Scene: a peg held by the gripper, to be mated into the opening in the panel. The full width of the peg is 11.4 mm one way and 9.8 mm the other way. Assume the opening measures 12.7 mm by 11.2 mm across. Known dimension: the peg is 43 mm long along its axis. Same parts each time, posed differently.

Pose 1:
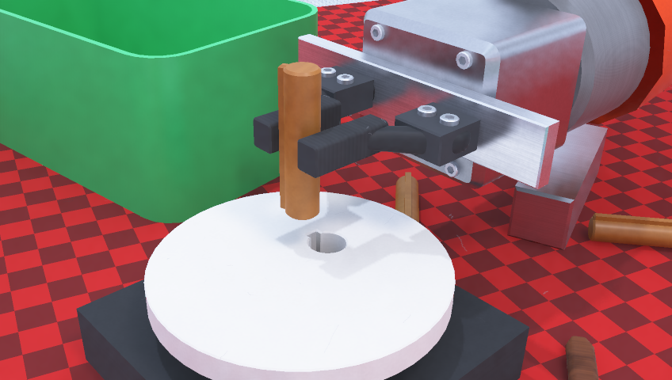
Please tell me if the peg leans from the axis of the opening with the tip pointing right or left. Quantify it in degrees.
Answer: 0°
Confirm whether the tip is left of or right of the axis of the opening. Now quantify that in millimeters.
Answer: 7.3 mm left
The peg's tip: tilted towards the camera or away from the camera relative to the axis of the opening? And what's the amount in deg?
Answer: 0°
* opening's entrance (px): [327, 241]
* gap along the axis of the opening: 11.9 mm

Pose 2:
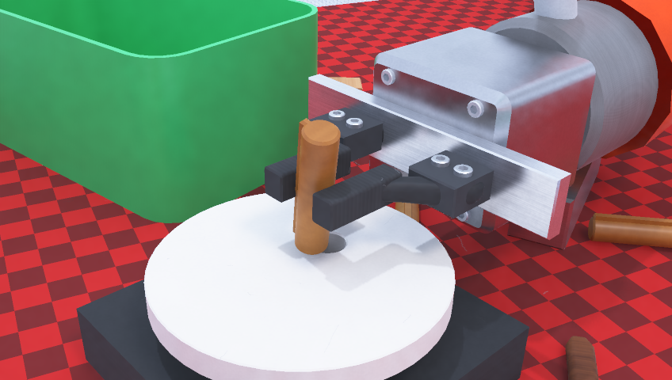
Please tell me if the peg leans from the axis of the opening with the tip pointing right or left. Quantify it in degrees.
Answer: 3° left
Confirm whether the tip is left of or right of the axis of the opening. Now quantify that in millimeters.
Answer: 4.8 mm left
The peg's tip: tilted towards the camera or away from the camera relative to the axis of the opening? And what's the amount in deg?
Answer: 16° away
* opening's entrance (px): [327, 241]
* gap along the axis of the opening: 1.4 mm

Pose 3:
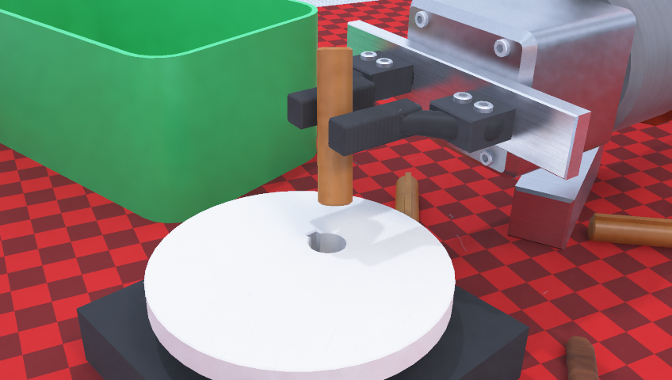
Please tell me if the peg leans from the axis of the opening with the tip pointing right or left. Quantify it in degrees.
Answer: 2° right
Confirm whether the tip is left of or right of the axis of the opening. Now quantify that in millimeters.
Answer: 2.0 mm right
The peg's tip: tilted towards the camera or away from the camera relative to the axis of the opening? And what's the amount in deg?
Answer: 20° towards
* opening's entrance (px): [327, 241]
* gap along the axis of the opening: 15.3 mm

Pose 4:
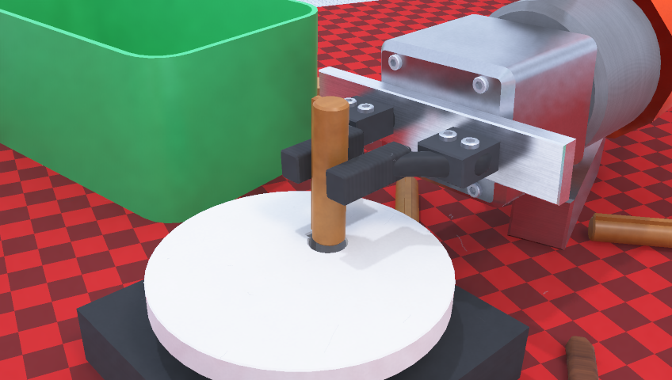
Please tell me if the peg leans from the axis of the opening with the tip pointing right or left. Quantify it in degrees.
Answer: 0°
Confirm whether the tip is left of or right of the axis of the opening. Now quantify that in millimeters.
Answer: 0.3 mm right
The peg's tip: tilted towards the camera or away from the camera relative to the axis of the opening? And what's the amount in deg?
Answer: 0°
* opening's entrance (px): [327, 241]
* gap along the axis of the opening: 1.1 mm

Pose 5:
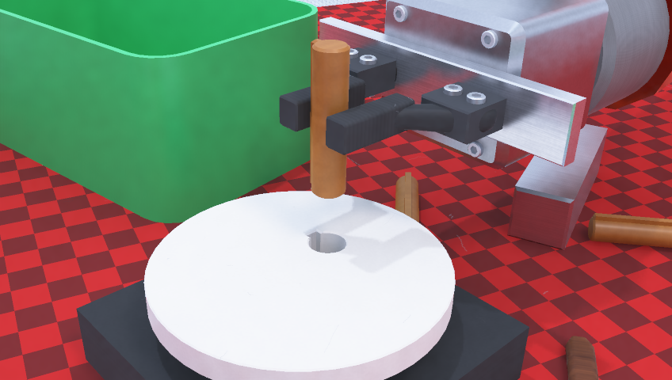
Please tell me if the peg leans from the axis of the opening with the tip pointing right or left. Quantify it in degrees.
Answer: 0°
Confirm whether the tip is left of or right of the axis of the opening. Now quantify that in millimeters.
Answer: 0.0 mm
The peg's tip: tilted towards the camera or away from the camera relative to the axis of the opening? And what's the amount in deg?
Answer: 0°
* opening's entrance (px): [327, 241]
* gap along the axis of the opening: 17.0 mm

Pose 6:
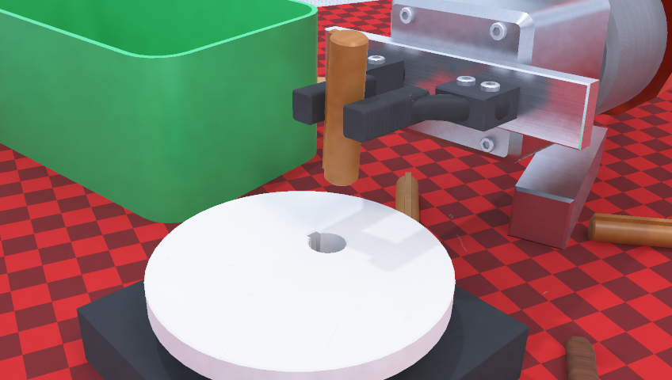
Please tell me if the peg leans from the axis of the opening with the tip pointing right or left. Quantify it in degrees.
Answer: 1° left
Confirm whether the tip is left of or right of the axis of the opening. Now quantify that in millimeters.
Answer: 3.5 mm right
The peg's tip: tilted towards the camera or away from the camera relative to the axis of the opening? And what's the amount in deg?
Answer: 6° away
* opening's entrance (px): [327, 241]
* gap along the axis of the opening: 19.9 mm

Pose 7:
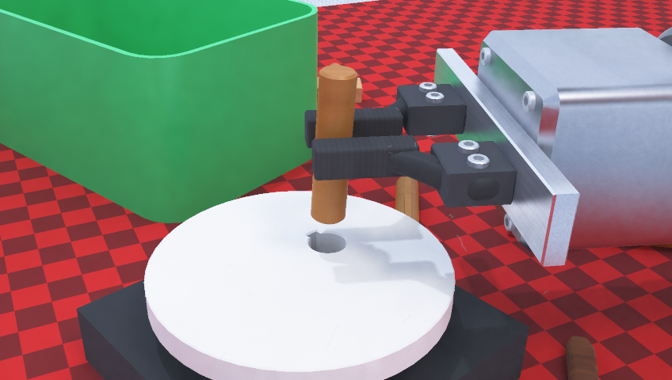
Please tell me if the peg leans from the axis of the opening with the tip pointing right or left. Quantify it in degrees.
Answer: 3° left
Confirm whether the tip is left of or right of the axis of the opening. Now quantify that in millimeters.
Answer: 0.0 mm
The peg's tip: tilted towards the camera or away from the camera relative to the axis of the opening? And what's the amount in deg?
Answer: 0°
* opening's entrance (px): [327, 241]
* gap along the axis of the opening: 11.8 mm

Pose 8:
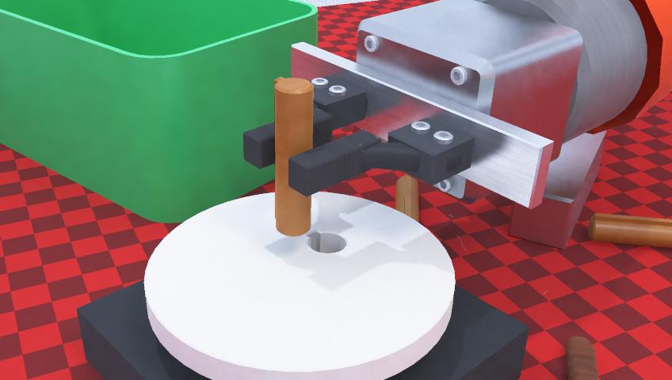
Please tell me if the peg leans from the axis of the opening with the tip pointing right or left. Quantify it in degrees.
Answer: 1° left
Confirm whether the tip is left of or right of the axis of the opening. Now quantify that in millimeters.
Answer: 9.9 mm left
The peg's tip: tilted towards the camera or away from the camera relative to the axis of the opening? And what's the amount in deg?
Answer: 1° away
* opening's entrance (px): [327, 241]
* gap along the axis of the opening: 9.4 mm
